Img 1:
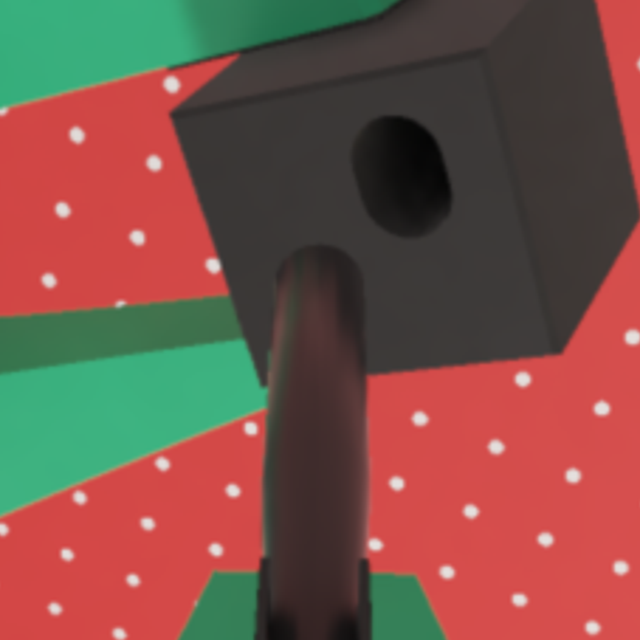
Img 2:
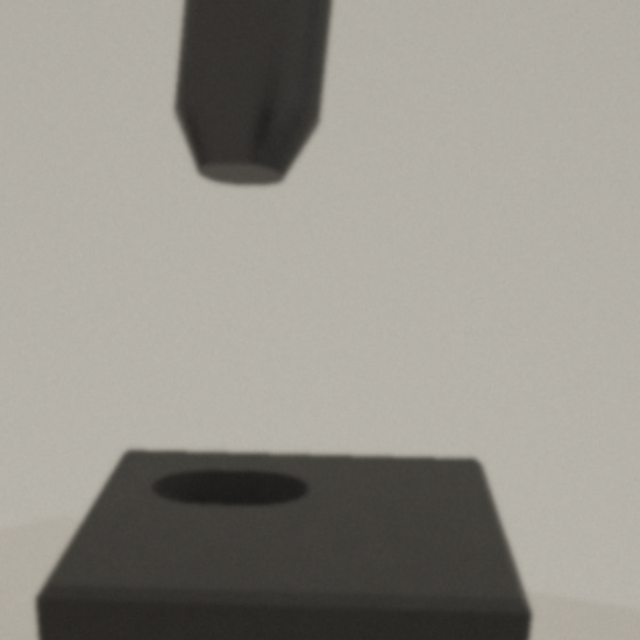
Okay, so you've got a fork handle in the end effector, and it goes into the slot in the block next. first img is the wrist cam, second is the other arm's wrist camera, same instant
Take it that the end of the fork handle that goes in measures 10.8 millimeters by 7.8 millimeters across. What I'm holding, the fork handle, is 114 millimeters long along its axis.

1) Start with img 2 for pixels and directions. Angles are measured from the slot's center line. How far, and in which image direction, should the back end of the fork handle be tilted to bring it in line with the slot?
6° to the left

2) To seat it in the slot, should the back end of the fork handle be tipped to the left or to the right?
left

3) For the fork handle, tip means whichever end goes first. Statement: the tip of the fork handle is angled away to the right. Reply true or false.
false

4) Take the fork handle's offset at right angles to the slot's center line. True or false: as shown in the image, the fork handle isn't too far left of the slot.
True

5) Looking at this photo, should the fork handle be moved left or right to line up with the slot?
It should be moved left.

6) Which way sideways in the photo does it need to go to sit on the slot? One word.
left

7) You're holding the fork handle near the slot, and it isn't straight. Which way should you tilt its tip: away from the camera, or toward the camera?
away
